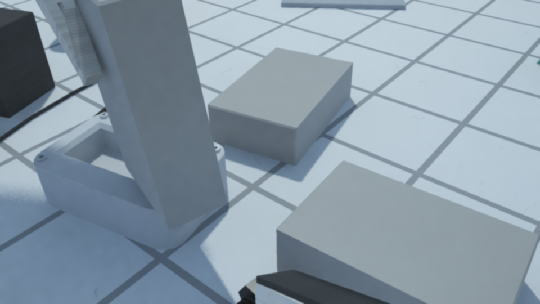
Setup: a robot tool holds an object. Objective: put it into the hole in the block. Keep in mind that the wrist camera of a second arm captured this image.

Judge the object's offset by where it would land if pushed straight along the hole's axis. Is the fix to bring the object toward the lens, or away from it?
Away from the lens, 38.2 mm.
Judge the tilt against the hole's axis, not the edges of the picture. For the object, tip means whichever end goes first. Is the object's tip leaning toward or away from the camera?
It's leaning toward the camera.
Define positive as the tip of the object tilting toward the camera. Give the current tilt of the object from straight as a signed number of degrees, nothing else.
5
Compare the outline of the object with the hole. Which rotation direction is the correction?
Counterclockwise
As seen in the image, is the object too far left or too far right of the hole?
Too far right
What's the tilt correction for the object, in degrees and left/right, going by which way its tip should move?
5° left
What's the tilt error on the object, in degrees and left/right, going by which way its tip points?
5° right
